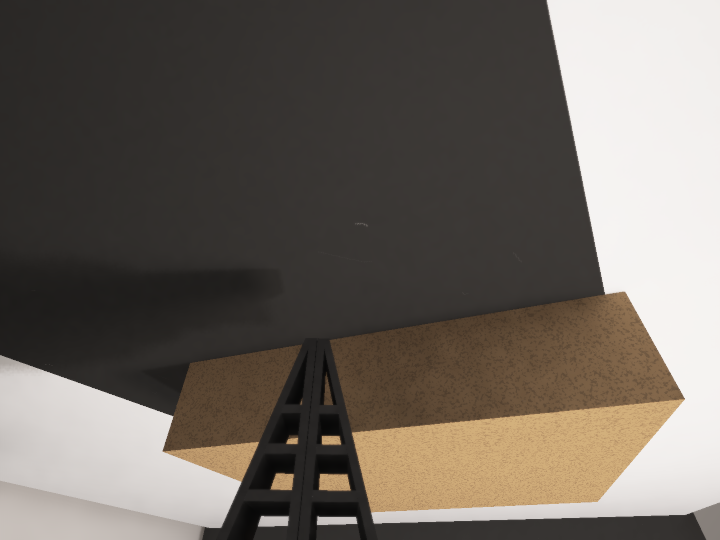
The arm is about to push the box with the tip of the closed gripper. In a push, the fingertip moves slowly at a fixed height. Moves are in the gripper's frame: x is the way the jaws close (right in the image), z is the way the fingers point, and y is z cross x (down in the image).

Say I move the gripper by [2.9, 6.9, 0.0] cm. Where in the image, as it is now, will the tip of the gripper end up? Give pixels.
[389, 422]

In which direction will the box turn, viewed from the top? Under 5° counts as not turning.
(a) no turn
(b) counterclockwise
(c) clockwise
a

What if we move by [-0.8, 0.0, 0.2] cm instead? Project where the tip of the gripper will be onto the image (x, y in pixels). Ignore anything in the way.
[293, 343]

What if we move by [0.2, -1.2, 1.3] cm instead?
[326, 294]

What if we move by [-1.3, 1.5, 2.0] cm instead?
[290, 321]

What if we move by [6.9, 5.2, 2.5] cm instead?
[474, 358]

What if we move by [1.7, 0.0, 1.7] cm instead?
[371, 306]

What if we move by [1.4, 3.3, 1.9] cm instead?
[358, 346]

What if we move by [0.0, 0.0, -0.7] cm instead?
[316, 370]

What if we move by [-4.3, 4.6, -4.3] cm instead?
[191, 525]
